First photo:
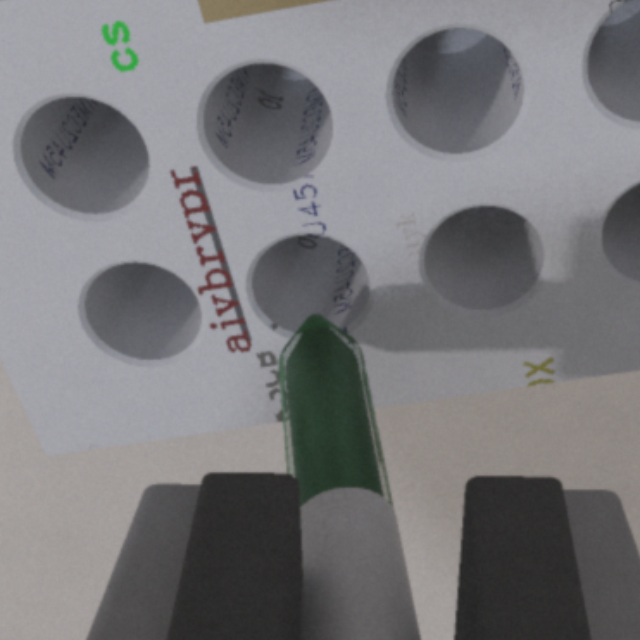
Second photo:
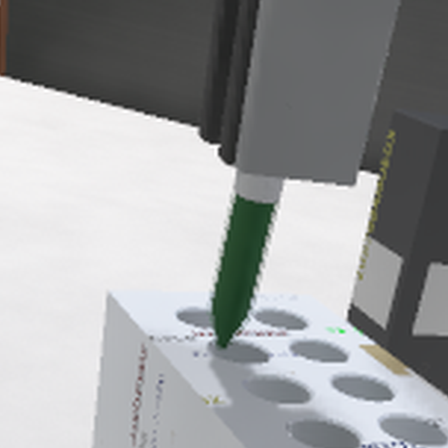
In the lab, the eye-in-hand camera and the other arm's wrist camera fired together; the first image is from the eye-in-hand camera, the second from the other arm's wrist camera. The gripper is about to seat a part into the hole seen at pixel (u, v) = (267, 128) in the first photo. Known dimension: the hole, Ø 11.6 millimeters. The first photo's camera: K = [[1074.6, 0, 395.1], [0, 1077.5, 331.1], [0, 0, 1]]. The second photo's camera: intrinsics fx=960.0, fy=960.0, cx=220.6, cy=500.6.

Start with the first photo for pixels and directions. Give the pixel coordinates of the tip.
[315, 322]

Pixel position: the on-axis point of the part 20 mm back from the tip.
[333, 449]

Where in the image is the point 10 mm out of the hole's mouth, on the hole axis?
[255, 178]

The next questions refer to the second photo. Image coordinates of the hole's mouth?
[319, 350]

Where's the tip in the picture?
[220, 348]

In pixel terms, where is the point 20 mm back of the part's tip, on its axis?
[244, 247]

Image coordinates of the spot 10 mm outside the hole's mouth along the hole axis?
[330, 300]

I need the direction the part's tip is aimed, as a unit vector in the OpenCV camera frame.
[-0.20, 0.78, 0.59]

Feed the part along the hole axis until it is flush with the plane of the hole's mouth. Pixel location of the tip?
[220, 350]

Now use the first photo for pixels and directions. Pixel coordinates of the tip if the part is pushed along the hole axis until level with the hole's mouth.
[315, 320]

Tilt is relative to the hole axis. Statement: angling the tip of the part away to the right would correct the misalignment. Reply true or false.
true

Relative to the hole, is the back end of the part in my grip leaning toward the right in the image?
Yes

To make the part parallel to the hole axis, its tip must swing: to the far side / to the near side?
near side

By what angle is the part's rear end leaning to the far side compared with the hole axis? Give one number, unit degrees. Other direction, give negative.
-3

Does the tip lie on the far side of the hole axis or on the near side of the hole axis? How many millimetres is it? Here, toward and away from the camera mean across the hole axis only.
19.5 mm to the far side

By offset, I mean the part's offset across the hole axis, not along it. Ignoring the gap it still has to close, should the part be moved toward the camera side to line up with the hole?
Yes

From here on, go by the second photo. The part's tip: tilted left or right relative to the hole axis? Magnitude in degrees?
4° left
